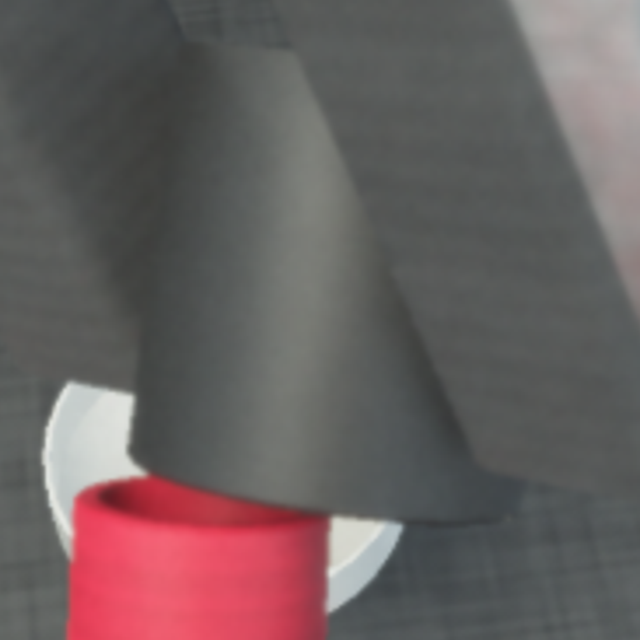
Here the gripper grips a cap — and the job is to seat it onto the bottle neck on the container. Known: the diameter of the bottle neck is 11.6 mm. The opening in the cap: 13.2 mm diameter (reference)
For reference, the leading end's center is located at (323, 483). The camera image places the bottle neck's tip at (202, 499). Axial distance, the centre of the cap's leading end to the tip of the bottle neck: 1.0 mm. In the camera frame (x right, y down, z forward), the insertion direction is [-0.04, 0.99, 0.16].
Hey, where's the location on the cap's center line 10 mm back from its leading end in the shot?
(353, 260)
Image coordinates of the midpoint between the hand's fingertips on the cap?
(374, 349)
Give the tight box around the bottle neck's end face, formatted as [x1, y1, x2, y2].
[72, 472, 331, 529]
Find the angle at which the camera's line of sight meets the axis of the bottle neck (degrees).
78
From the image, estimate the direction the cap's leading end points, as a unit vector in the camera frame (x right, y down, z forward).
[-0.13, 0.99, 0.11]
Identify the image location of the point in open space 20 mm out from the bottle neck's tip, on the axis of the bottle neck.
(221, 45)
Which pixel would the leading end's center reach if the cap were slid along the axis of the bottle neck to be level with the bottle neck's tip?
(322, 505)
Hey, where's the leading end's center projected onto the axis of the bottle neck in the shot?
(203, 477)
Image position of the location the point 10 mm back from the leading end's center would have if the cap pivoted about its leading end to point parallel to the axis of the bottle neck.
(334, 259)
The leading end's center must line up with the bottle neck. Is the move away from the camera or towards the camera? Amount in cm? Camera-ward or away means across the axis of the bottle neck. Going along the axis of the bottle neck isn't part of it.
0.02 cm away
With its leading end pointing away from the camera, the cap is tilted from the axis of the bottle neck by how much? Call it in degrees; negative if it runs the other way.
-3
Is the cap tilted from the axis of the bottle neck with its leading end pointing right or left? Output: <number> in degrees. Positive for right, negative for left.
-5
